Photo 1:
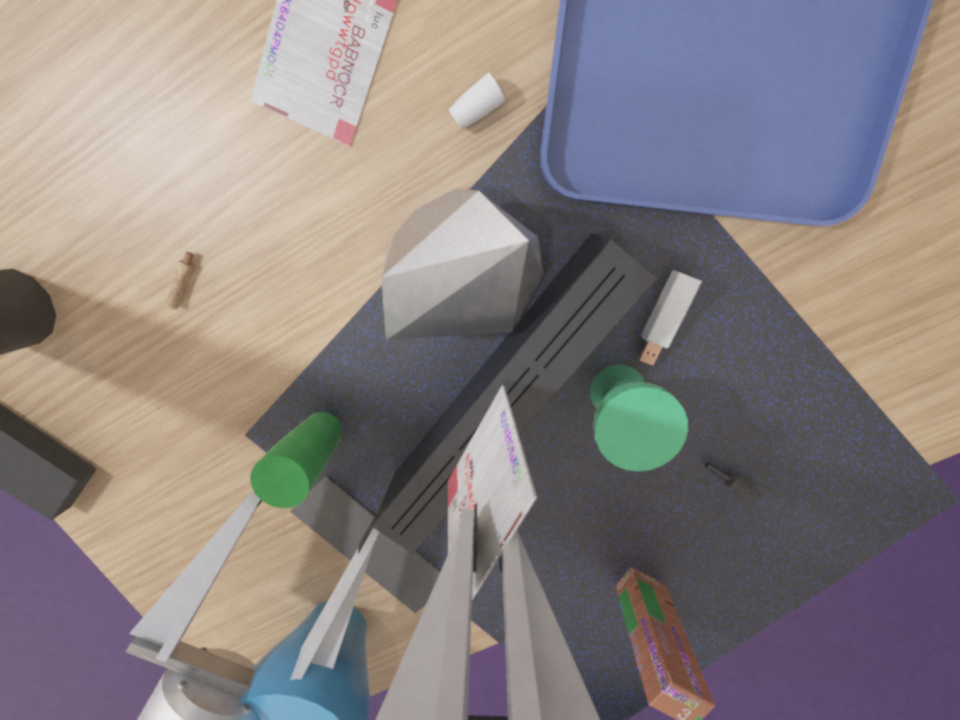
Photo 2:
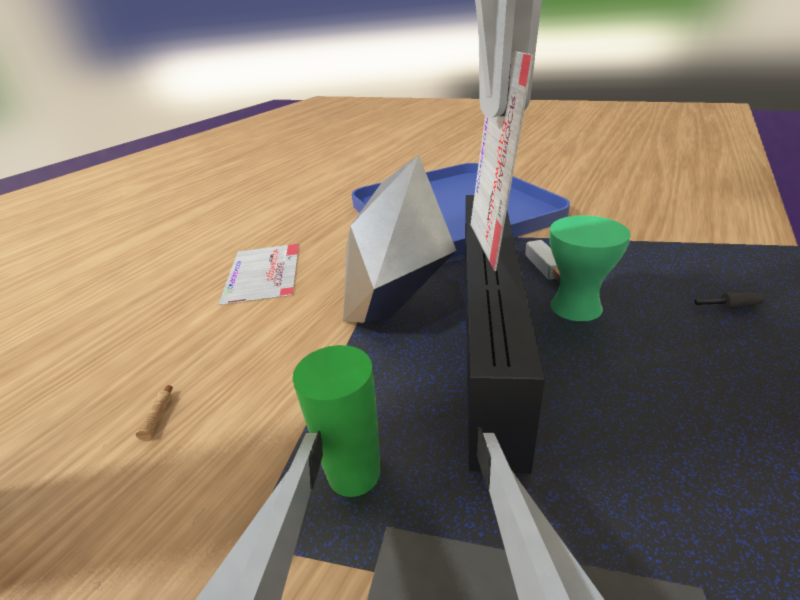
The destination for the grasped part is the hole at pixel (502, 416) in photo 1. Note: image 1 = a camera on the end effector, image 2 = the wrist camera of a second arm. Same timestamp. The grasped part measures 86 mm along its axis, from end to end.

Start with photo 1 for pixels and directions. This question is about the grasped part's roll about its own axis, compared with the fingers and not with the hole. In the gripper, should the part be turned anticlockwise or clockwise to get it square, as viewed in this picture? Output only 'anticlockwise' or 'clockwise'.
anticlockwise
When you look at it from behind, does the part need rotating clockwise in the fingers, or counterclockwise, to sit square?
counterclockwise
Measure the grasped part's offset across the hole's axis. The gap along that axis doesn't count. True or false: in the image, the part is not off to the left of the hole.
False
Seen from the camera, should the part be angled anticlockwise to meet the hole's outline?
No
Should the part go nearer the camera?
Yes
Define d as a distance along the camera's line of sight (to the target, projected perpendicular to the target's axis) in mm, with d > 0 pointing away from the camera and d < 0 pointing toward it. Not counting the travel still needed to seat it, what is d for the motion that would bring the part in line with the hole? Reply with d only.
-4.5
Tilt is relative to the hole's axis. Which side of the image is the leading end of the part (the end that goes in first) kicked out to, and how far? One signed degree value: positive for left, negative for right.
7°
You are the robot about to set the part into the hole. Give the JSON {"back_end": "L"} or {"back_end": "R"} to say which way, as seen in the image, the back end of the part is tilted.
{"back_end": "R"}
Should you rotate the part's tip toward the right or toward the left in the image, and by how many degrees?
Toward the right, 7°
